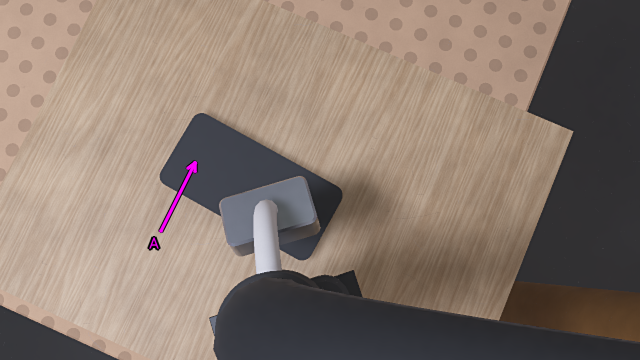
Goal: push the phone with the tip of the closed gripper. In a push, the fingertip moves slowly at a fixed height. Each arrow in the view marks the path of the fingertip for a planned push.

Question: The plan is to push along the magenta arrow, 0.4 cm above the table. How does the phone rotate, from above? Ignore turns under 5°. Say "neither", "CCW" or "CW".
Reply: CW
